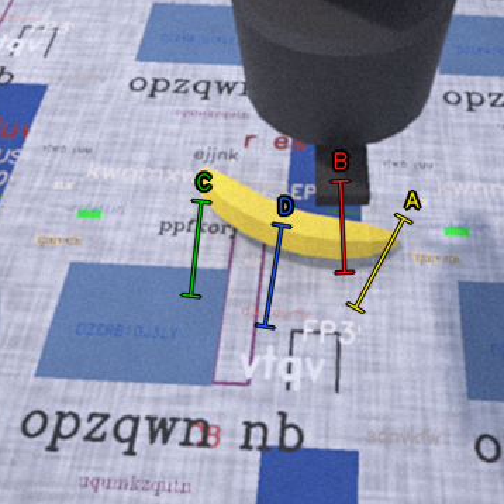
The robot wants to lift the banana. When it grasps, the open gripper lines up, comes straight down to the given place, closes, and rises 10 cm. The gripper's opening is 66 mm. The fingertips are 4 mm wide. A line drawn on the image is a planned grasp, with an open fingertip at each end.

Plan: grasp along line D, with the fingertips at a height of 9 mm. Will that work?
No.
